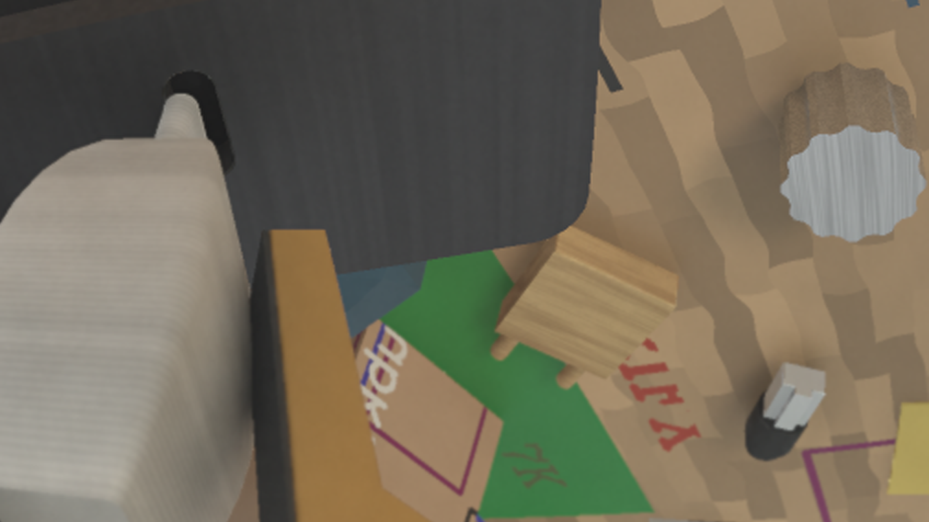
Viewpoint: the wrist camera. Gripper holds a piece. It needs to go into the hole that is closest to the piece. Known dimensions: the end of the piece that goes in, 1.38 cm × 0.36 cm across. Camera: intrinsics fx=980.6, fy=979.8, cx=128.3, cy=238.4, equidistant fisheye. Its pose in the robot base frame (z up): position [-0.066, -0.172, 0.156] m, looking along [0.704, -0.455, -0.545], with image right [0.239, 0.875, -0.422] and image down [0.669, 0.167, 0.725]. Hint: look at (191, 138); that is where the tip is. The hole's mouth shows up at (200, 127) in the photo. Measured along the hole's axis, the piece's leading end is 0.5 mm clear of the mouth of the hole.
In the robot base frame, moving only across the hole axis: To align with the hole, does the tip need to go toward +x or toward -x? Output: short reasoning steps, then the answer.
Move to the right ≈ 1.0 mm, along [0.17, 0.90, -0.40]
Move away from the viewer ≈ -1.1 mm, along [0.98, -0.16, 0.08]
x: 1.0 × 0.17 + -1.1 × 0.98 = -0.9 mm
So: -x

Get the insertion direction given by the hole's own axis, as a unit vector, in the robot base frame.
[0.01, -0.40, -0.91]

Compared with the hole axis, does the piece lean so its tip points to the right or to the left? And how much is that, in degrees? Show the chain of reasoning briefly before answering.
Tip at (191, 138)
30 mm back along its center line: (131, 355)
If it were straight, that would be at (195, 351)
The difference has a component of 64.4 px to the left
At about 10.81 px/mm, that's 64.4 / 10.81 = 6.0 mm
Its back end leans asin(6.0 / 30) = 12° that way, so its tip points to the right
So: Right, 12°

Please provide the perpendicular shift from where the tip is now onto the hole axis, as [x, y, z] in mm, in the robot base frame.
[-0.9, 1.0, -0.5]

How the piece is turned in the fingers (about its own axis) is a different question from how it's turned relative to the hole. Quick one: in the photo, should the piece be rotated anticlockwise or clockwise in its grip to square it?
It should be rotated clockwise in its grip.

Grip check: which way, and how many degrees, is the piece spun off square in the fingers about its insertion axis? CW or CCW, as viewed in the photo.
CCW 14°

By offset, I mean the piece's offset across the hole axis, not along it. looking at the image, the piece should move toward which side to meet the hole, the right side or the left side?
the right side

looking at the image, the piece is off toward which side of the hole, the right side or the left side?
the left side

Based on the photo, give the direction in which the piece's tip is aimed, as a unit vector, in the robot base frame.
[0.00, -0.21, -0.98]

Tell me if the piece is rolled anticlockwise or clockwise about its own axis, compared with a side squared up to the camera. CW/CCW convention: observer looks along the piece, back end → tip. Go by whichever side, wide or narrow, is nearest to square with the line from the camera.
Anticlockwise

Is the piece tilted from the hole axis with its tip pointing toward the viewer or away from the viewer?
Toward

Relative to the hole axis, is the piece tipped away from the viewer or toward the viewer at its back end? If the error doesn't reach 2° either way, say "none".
Away

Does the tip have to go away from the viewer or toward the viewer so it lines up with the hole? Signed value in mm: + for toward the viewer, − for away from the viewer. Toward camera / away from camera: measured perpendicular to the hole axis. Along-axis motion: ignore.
1.1
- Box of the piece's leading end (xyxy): [168, 93, 214, 179]
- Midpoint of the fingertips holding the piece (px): (128, 278)
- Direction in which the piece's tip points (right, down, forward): [0.23, -0.74, 0.63]
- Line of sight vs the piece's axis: 44°
